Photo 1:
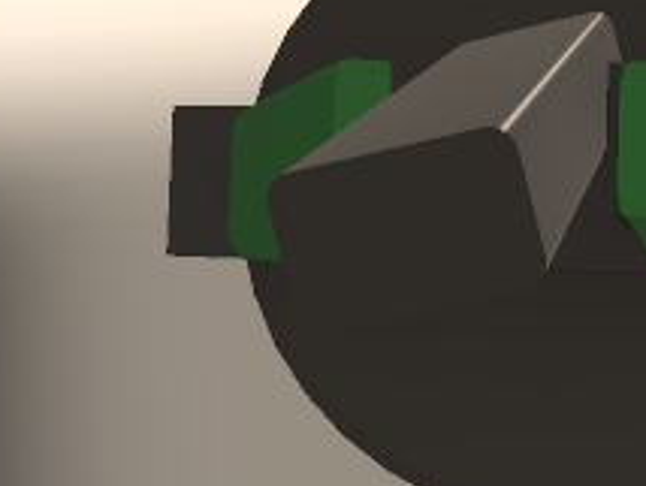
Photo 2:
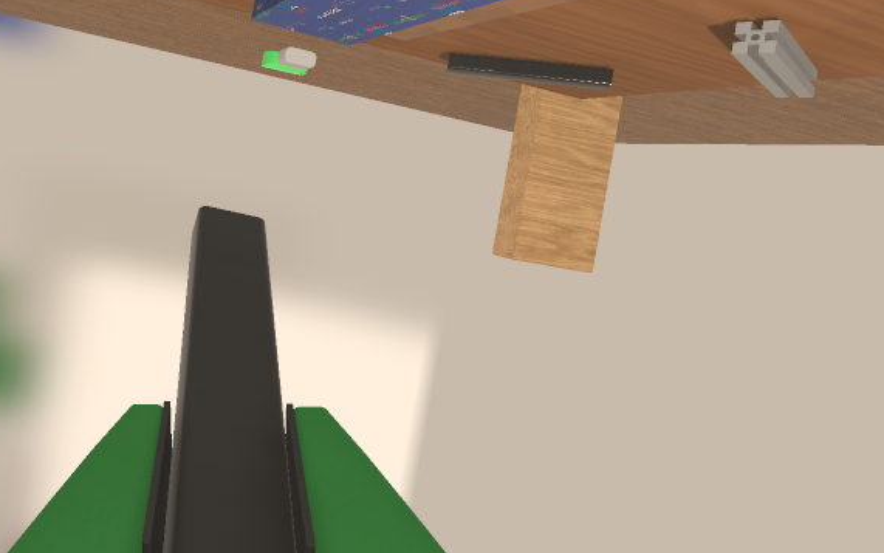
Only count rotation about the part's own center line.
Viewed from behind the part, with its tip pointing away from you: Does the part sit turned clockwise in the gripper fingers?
Yes
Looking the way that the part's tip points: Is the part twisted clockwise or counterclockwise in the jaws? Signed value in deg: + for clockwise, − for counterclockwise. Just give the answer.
14
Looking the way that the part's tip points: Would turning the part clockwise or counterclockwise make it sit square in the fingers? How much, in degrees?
Counterclockwise, 14°
